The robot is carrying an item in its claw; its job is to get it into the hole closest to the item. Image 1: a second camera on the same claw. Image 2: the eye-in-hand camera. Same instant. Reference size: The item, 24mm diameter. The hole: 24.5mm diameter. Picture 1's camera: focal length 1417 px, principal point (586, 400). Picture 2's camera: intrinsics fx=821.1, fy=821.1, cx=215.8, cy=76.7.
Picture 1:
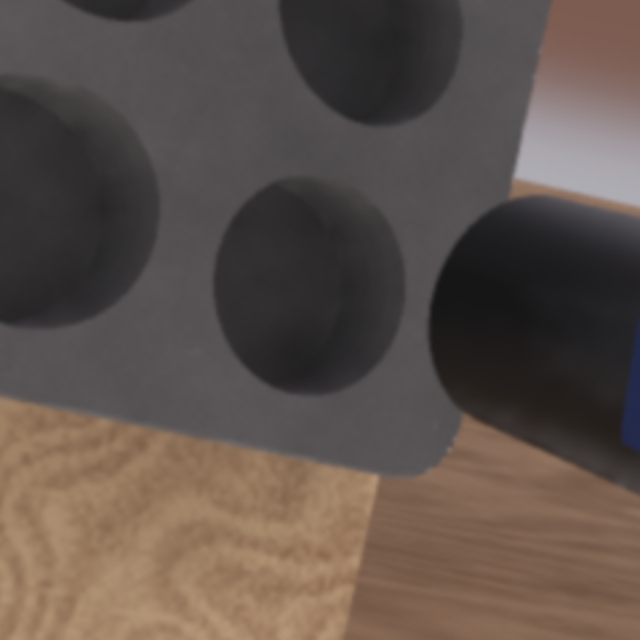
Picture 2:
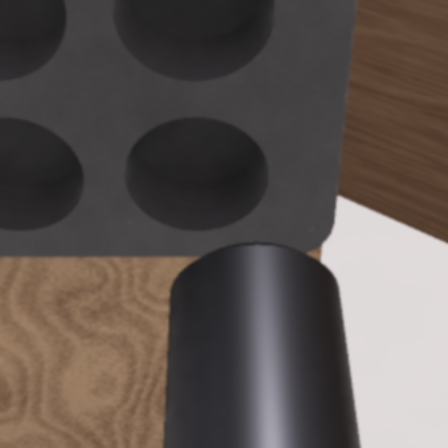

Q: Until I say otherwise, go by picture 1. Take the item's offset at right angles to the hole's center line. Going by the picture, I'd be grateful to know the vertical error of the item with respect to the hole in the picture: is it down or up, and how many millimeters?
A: Down, 1.6 mm

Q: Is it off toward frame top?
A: No

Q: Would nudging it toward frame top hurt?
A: No

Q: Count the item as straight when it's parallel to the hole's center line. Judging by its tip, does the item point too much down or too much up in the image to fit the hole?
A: up

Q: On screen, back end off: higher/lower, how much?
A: Lower, 10°

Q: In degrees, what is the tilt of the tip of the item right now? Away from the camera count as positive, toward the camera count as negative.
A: +2°

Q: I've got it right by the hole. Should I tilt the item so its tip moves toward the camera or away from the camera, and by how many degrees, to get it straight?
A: Tip toward the camera, 2°

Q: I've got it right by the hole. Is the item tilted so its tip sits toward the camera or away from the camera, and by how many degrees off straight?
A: Tip away from the camera, 2°

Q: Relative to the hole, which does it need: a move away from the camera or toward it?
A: toward
